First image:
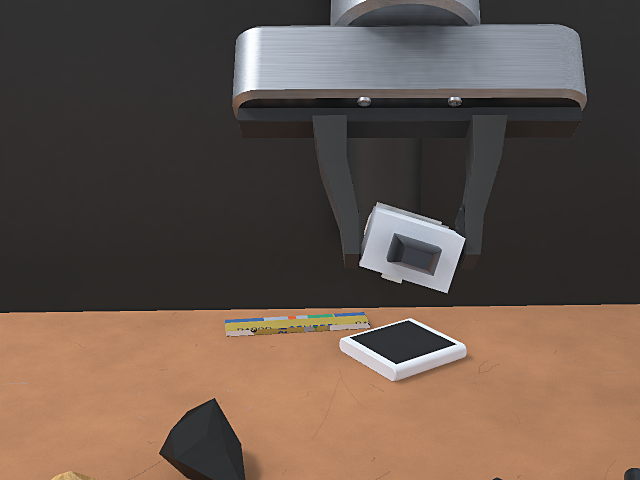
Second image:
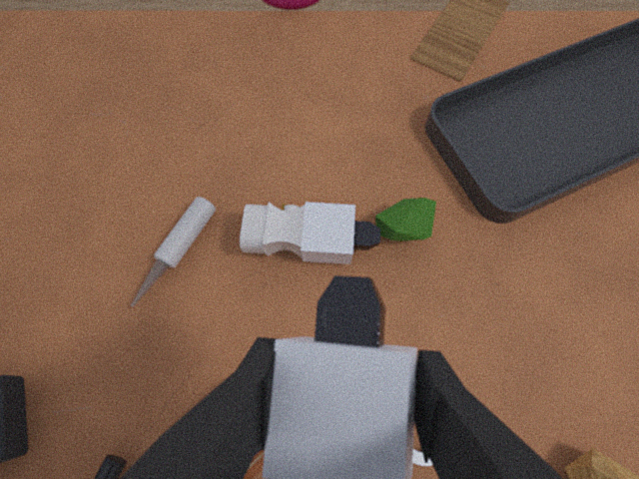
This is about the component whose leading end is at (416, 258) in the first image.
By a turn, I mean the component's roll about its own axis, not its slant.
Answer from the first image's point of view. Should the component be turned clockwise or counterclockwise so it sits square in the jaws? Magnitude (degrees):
counterclockwise, 17°
